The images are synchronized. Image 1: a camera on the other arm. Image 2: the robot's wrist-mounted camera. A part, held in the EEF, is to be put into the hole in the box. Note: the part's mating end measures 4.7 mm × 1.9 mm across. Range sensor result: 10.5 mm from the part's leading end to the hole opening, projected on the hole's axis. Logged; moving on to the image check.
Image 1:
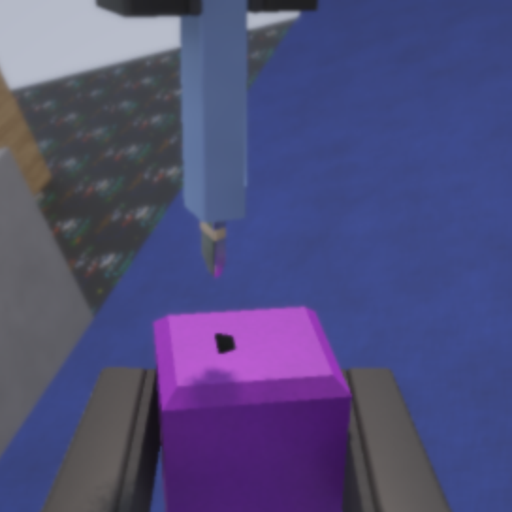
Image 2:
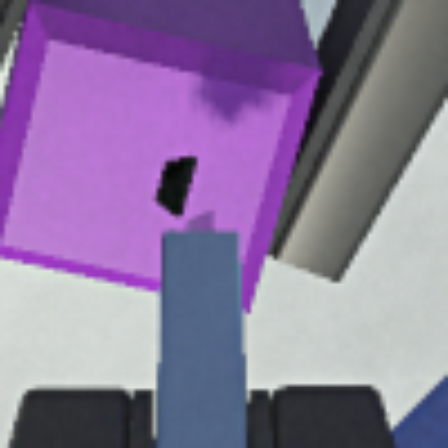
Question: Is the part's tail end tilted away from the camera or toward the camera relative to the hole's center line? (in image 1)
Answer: away
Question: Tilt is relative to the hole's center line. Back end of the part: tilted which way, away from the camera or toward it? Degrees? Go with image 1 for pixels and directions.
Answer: Away from the camera, 4°
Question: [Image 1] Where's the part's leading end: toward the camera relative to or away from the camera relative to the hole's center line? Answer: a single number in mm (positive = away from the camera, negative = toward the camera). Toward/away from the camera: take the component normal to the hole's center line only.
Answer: -1.3
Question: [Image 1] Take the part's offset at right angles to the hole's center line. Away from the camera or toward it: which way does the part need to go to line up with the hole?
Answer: away
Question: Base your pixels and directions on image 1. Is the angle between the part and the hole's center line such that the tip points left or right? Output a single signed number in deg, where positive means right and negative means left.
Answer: 0
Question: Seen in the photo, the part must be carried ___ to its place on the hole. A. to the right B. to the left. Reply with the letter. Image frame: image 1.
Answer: A
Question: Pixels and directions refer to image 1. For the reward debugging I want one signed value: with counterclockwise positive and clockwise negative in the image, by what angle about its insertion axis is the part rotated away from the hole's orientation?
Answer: 14°
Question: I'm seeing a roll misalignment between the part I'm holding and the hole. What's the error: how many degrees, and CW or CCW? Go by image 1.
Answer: 14° CCW
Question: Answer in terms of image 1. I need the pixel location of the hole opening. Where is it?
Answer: [225, 343]
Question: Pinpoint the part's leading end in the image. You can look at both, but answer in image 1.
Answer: [214, 273]
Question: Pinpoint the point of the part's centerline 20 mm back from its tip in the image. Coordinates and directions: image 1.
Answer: [213, 105]
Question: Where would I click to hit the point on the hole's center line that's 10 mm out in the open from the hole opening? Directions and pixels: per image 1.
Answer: [224, 272]
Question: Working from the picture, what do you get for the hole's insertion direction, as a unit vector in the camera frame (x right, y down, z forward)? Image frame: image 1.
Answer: [0.00, 0.87, 0.50]
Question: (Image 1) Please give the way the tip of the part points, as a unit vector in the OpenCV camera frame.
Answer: [-0.01, 0.90, 0.44]
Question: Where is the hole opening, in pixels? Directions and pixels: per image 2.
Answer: [174, 184]
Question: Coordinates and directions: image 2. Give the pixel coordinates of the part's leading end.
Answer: [199, 227]
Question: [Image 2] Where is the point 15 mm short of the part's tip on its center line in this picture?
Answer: [200, 327]
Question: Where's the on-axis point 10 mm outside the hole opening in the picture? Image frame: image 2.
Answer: [177, 234]
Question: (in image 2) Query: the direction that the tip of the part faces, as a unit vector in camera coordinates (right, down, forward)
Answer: [0.01, -0.46, 0.89]
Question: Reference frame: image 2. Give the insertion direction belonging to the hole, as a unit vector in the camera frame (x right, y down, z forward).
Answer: [-0.02, -0.40, 0.92]
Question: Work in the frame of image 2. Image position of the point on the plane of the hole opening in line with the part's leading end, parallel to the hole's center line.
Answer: [195, 175]
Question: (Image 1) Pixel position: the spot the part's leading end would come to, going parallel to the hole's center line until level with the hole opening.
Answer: [215, 348]
